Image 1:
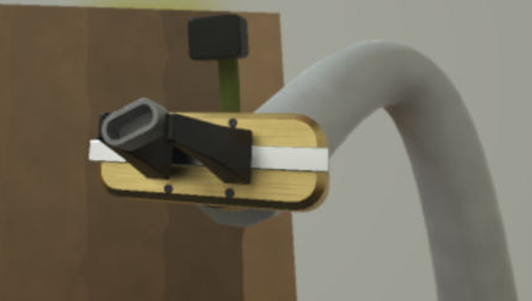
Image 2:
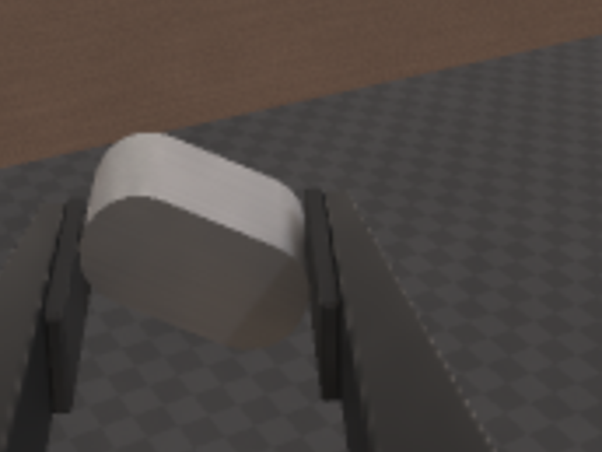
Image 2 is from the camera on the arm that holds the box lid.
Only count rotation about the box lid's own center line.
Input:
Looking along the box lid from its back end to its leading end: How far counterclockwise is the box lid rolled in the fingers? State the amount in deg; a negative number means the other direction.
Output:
-26
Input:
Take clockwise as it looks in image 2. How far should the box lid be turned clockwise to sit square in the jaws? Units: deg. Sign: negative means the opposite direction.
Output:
-26
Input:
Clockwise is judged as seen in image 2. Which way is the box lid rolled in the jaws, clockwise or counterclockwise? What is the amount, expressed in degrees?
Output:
26° clockwise
